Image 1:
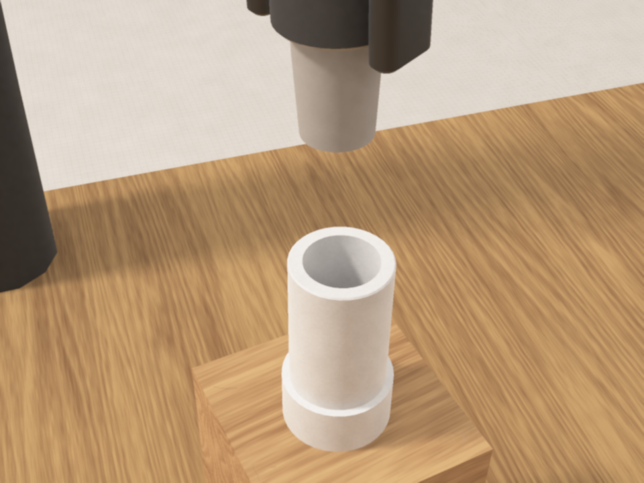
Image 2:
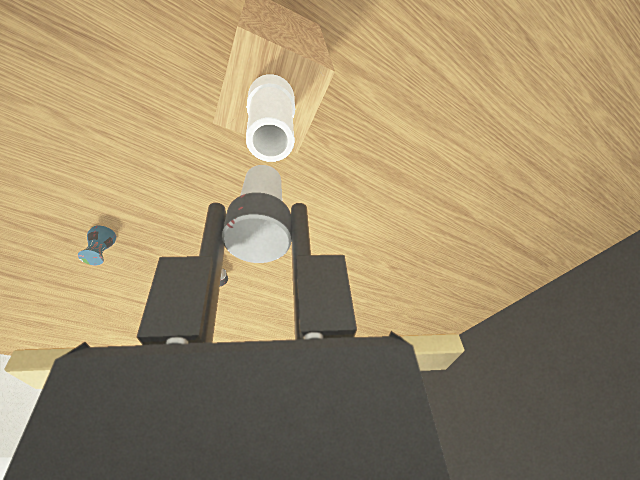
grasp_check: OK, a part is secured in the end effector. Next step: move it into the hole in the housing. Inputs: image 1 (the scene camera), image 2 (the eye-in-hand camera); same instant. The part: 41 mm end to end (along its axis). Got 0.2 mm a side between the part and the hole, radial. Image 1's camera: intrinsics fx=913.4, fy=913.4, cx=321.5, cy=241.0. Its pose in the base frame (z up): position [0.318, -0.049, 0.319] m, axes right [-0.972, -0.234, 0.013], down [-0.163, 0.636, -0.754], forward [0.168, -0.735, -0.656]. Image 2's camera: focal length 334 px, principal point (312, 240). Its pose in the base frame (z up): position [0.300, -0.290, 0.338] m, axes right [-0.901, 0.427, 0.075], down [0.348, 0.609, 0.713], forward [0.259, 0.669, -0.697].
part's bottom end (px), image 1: (337, 130)
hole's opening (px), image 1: (341, 260)
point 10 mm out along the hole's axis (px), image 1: (342, 229)
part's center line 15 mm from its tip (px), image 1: (337, 69)
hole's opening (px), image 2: (270, 141)
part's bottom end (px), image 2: (263, 180)
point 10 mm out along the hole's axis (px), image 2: (270, 150)
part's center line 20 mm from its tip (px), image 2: (260, 207)
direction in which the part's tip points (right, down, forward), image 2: [-0.04, -0.71, 0.70]
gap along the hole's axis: 36.6 mm
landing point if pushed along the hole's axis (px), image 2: (265, 140)
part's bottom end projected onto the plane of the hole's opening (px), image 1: (333, 255)
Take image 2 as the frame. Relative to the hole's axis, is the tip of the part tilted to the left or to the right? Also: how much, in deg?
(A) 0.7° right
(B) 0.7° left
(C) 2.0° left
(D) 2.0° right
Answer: D
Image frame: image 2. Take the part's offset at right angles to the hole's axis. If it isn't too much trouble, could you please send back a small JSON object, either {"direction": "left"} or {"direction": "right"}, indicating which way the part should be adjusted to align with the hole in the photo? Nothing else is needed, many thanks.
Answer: {"direction": "right"}
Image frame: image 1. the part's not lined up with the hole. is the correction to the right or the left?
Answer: to the right
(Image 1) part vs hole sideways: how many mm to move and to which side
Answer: 2.0 mm, right
